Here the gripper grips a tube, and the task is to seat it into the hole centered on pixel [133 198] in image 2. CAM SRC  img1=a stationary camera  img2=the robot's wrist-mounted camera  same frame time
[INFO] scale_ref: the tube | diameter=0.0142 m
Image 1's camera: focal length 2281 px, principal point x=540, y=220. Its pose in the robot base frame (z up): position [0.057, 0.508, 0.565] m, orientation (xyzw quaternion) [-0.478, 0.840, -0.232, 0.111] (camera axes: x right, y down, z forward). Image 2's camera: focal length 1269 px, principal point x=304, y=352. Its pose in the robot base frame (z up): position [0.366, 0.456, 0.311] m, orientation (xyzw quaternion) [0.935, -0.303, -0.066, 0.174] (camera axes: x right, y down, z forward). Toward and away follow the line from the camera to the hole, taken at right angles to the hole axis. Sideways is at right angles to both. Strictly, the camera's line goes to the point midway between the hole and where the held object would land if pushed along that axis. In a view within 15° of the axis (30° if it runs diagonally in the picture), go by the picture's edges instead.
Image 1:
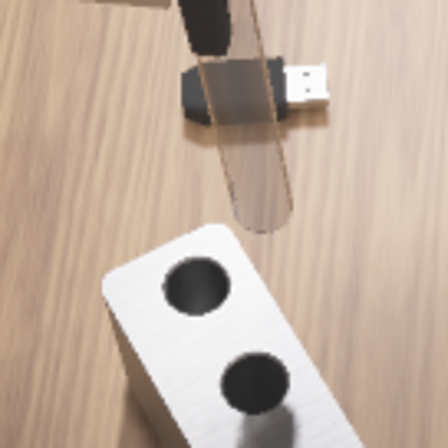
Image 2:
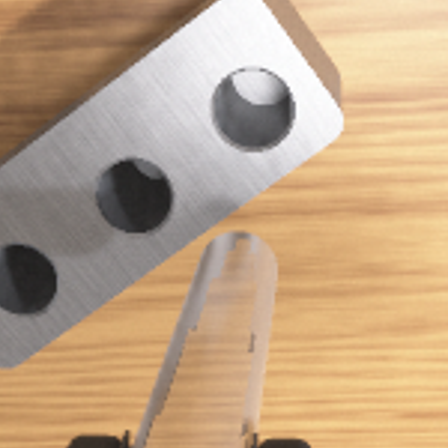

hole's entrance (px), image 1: x=255, y=382
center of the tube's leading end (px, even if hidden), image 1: x=263, y=209
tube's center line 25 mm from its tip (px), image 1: x=251, y=153
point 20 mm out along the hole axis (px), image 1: x=248, y=346
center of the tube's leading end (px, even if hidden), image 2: x=238, y=268
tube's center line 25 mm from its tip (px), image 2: x=228, y=310
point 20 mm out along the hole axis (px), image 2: x=118, y=224
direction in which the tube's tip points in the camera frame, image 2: [0.02, -0.33, 0.94]
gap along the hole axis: 43.1 mm
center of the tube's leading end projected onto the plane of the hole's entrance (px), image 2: x=252, y=206
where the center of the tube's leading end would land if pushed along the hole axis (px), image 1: x=275, y=294
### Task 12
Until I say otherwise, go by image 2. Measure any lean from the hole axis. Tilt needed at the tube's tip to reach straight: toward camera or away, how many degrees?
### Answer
Toward, 2°
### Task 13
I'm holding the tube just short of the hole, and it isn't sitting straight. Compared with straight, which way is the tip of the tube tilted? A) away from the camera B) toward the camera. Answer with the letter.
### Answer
A
